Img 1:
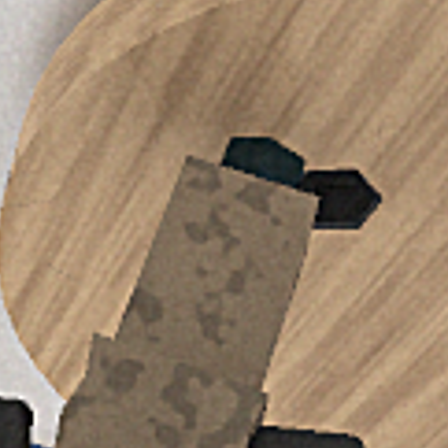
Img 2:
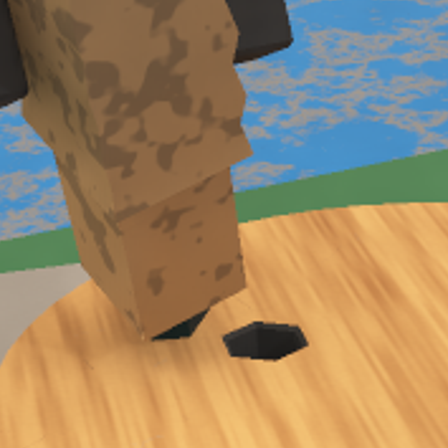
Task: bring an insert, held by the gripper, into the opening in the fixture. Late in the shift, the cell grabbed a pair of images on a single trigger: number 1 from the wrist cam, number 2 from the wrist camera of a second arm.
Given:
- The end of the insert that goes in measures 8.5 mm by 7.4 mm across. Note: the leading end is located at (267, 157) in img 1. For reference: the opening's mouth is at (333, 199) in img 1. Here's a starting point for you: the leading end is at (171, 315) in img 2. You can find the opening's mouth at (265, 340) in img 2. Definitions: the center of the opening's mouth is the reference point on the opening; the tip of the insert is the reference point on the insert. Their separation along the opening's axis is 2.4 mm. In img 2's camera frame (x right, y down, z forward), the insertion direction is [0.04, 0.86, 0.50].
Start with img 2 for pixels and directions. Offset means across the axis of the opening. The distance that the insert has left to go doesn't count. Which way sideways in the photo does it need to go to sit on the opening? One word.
right
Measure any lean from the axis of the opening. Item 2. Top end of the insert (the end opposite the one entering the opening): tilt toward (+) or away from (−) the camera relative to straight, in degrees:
21.0°
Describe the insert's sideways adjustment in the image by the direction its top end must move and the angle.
Right, 3.9°
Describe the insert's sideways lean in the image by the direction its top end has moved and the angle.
Left, 3.9°
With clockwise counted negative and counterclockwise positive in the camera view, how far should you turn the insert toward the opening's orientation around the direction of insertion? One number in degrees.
-18.9°
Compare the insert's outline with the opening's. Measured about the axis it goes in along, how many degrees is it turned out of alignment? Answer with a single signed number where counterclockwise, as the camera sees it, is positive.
+18.9 degrees
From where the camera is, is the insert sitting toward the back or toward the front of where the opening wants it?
back
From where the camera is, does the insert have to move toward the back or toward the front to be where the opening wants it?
front
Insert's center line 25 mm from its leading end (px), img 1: (179, 396)
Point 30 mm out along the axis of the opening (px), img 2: (251, 66)
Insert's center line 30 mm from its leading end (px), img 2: (127, 96)
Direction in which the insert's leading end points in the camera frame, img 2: [0.09, 0.62, 0.78]
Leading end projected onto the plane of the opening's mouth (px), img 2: (172, 335)
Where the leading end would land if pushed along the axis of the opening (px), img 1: (268, 140)
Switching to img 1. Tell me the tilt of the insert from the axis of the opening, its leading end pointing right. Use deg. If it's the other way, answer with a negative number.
15.0
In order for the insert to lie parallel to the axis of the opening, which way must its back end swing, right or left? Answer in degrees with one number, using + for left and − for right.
-15.0
